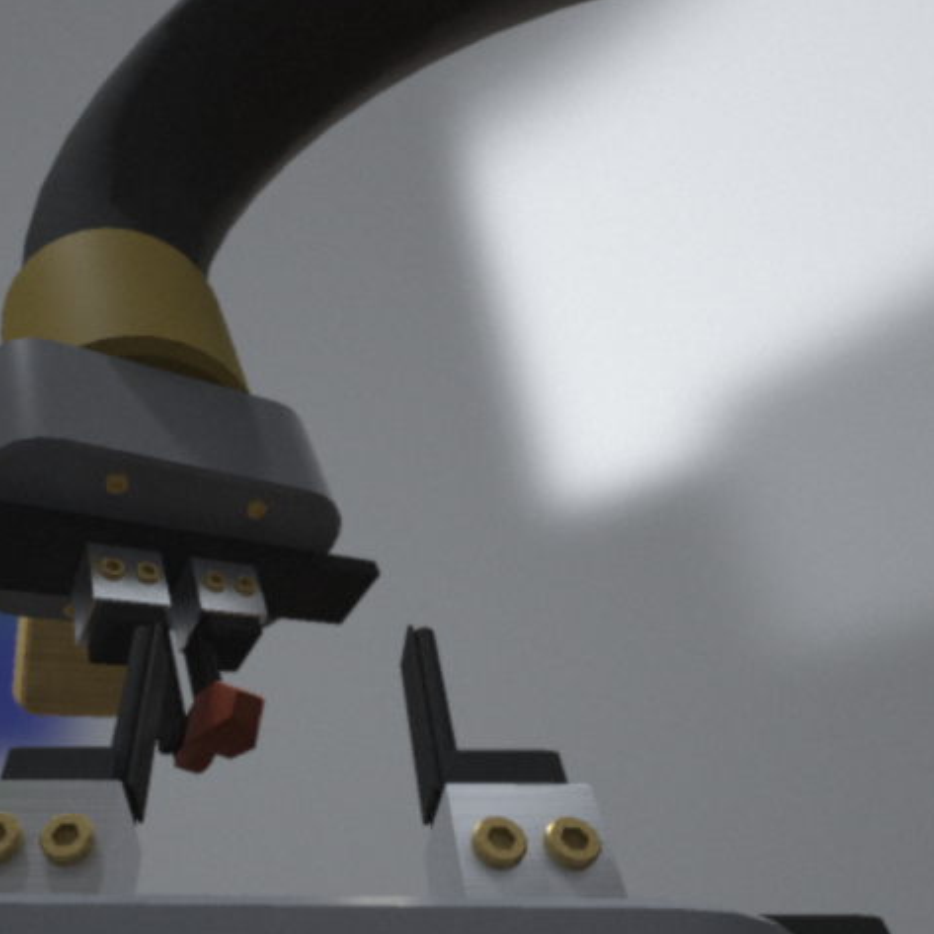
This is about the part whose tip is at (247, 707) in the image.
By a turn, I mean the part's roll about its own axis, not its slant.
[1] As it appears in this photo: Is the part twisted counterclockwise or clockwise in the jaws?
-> clockwise
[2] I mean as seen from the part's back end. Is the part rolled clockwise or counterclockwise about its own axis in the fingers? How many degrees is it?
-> 17.3° counterclockwise
